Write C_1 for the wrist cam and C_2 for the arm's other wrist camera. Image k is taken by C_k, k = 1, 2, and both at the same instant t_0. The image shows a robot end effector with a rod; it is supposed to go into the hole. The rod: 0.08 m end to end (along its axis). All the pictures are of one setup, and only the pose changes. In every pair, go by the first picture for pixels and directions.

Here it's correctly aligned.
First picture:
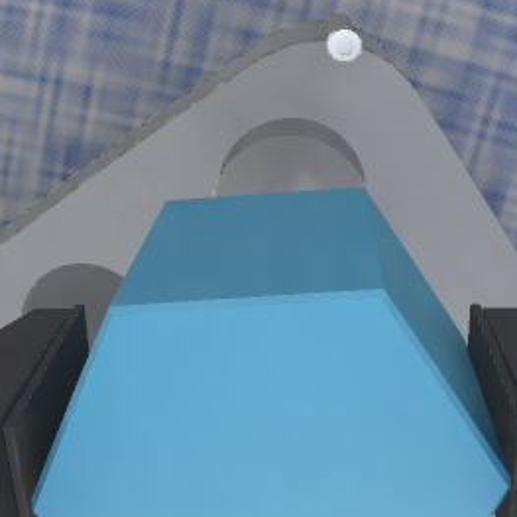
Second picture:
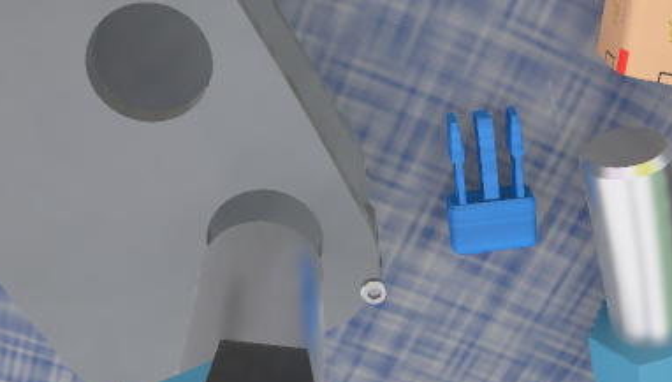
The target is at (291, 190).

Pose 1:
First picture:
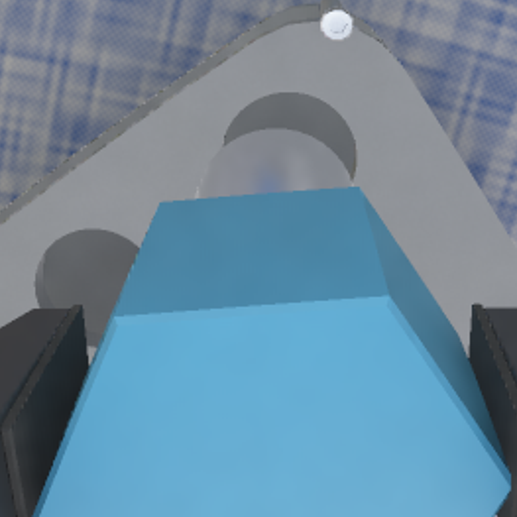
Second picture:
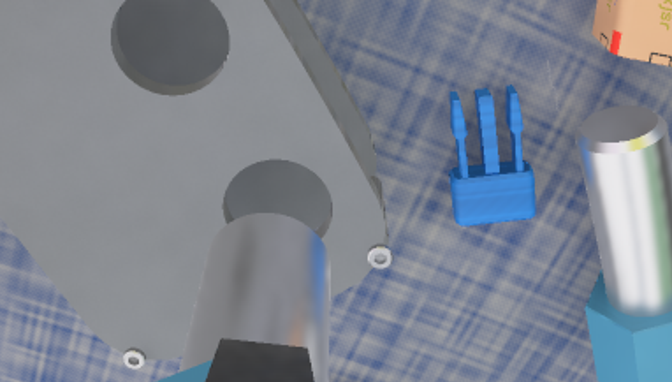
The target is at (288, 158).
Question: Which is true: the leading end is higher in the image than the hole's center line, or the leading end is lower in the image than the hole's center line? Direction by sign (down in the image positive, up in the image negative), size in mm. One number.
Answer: 0.7

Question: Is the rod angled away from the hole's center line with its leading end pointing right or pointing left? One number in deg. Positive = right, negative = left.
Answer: -1

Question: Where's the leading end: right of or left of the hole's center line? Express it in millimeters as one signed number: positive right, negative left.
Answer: -1.7

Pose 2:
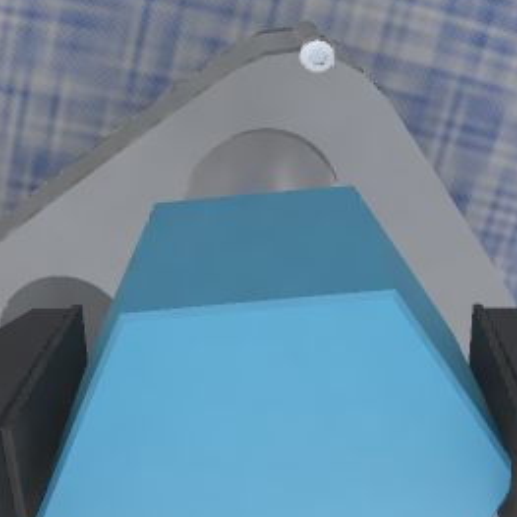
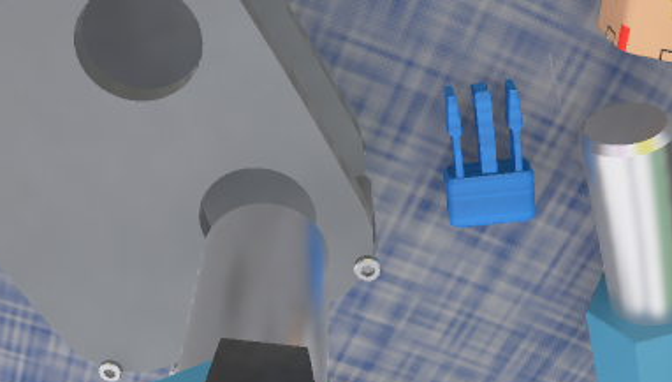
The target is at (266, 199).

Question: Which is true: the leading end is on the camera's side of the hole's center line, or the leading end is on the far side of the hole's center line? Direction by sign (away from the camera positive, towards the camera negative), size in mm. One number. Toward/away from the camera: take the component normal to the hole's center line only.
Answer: -2.6

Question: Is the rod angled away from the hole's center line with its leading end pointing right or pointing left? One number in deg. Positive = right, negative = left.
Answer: 0

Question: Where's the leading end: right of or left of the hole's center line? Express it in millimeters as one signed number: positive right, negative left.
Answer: -1.0

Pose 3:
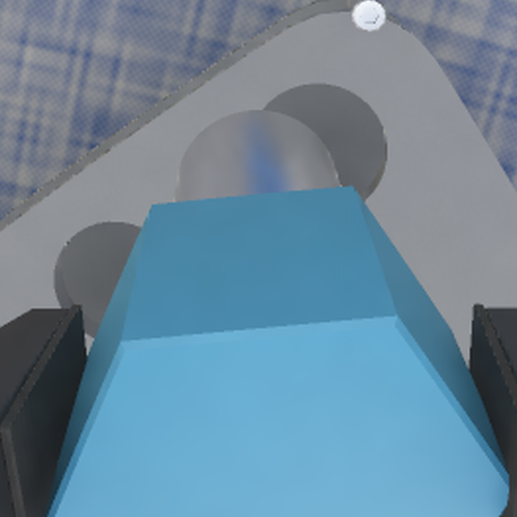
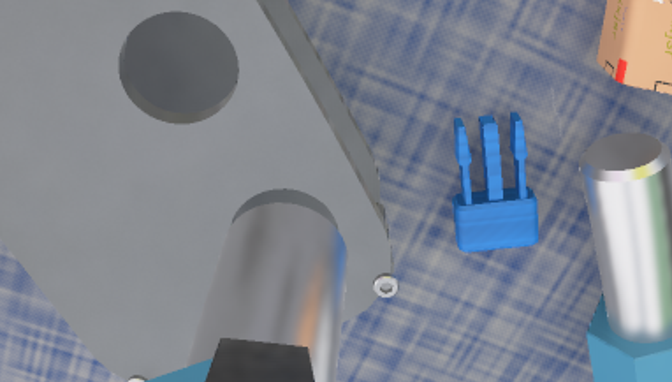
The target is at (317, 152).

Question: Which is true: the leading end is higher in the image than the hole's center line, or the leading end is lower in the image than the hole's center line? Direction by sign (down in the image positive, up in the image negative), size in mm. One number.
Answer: -0.1

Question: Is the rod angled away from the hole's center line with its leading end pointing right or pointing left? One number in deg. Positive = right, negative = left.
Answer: -4

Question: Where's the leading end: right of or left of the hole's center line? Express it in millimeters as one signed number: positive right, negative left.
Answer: -9.4

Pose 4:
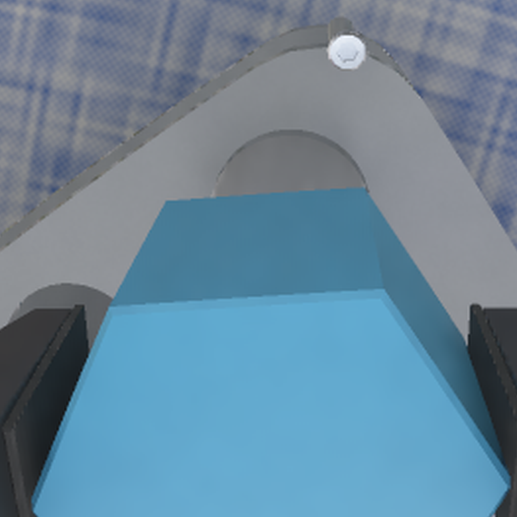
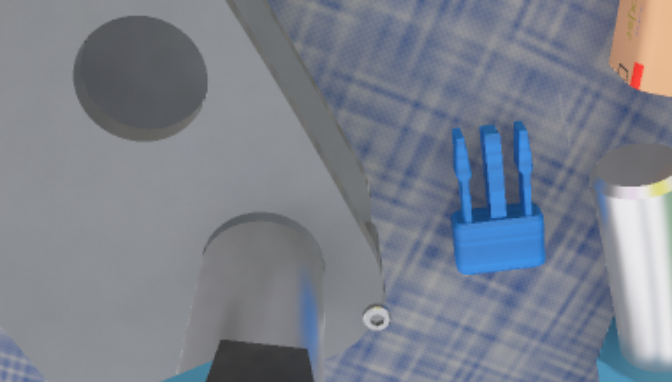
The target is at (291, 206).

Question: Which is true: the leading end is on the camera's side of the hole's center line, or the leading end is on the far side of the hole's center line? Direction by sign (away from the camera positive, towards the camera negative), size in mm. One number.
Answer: 0.1

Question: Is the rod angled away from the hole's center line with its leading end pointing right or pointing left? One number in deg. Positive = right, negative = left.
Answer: 0

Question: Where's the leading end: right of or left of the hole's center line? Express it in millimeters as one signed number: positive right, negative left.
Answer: -0.1

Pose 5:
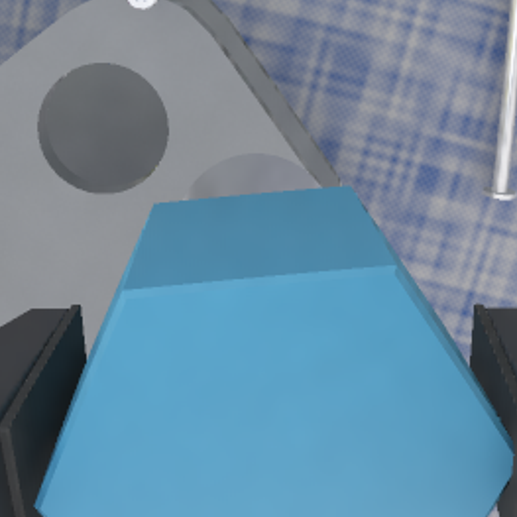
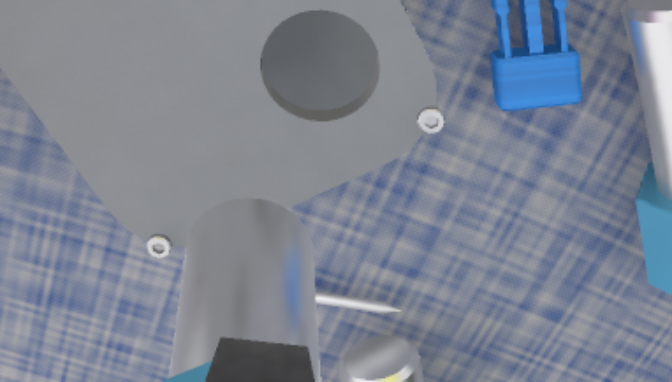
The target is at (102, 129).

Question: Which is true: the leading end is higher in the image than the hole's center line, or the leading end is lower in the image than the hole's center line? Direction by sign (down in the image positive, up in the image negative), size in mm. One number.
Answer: 11.3

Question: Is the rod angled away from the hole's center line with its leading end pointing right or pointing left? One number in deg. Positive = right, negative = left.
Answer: -4

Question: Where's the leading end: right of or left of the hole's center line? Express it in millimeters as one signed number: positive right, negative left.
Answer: 29.0
